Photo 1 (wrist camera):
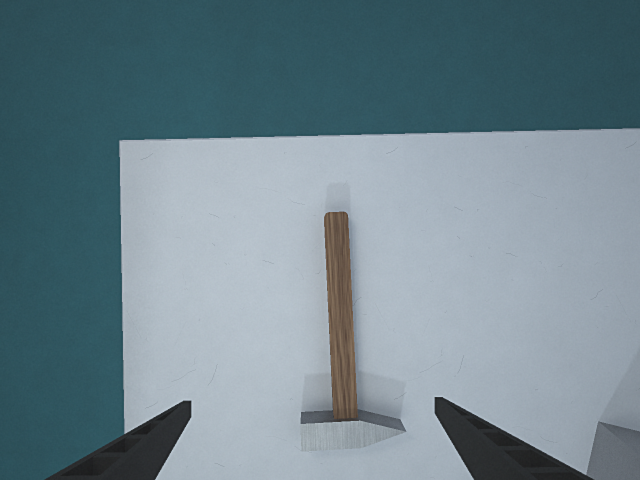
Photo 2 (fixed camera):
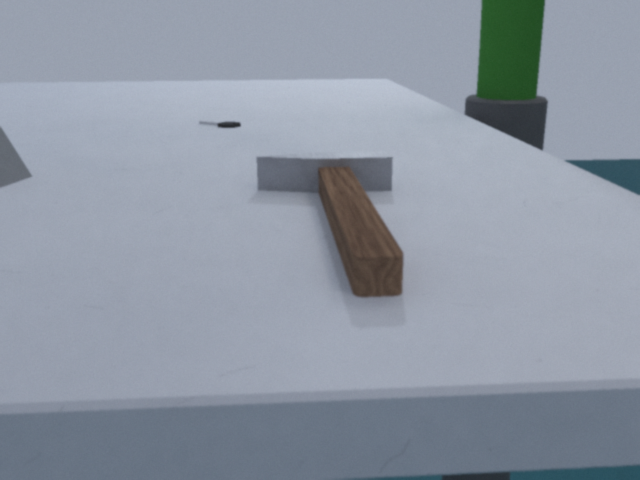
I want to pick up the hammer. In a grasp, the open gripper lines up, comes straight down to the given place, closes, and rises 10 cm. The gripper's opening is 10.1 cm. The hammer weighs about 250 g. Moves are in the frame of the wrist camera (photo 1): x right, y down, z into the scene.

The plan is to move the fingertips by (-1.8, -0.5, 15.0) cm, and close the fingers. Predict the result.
It swings in the fingers, since they grip too far from its center of mass.

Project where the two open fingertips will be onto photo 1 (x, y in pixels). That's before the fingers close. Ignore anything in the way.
(233, 319) and (356, 318)

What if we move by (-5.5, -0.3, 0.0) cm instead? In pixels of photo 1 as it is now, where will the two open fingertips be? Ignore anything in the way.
(57, 401) and (302, 398)

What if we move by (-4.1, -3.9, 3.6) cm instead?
(135, 299) and (333, 297)

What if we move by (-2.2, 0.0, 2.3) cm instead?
(161, 386) and (373, 383)

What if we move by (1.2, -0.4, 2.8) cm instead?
(236, 374) and (441, 371)
